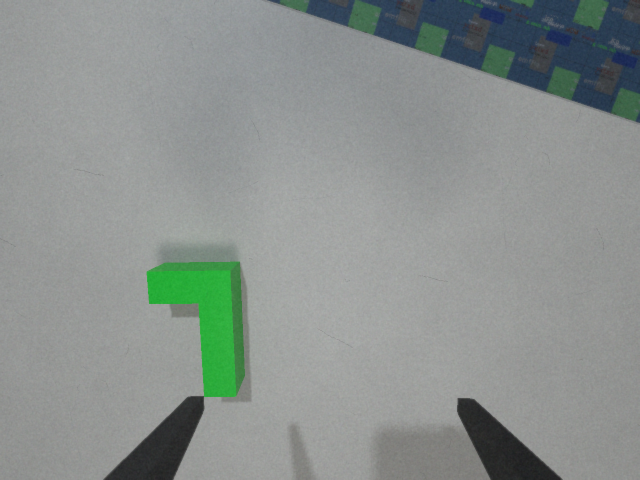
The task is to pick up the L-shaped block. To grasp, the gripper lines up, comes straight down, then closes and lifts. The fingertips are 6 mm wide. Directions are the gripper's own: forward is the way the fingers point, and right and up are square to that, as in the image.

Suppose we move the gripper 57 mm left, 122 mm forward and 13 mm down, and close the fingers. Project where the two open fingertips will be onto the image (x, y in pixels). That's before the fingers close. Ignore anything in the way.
[177, 317] and [309, 318]

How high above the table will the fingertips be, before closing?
2 mm

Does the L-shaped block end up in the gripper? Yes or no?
Yes

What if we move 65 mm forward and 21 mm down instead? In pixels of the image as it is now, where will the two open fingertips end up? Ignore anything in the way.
[243, 370] and [412, 372]

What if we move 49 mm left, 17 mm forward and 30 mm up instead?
[89, 305] and [320, 307]
